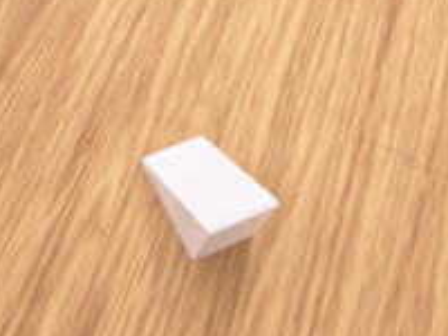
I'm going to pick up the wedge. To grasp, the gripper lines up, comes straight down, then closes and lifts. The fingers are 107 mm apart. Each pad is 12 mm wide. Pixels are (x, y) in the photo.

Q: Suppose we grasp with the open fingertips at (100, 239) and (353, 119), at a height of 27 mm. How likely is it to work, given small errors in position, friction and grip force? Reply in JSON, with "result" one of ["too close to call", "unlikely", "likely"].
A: {"result": "too close to call"}
